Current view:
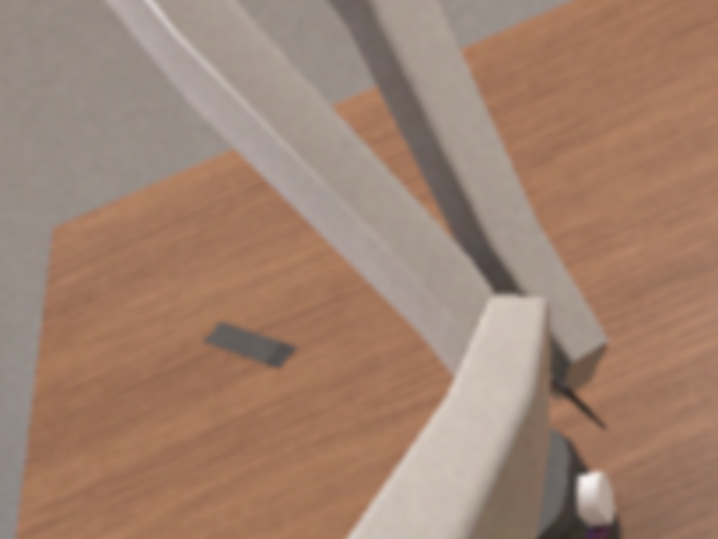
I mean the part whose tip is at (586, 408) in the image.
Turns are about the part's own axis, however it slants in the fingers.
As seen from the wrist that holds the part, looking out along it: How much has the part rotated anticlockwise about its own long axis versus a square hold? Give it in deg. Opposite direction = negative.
-20
